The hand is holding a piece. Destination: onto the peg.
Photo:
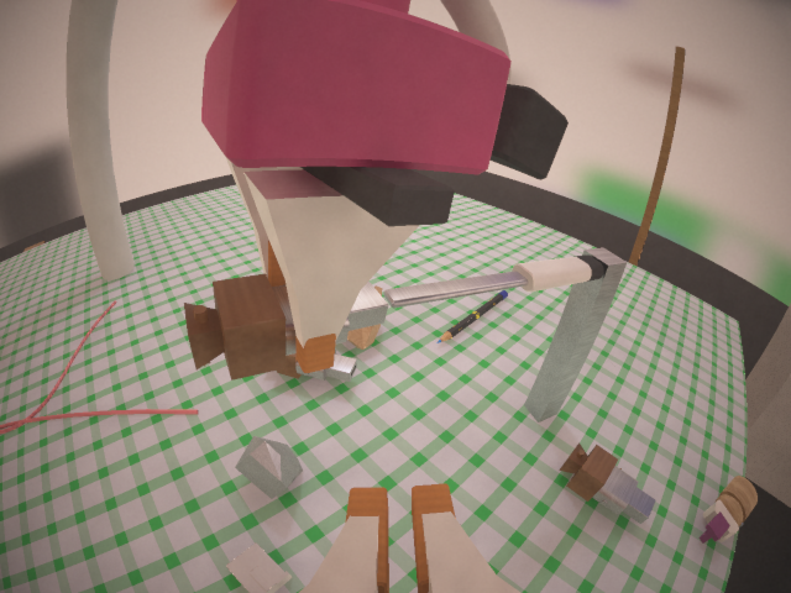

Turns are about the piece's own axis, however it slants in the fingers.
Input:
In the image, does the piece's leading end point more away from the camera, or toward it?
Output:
away
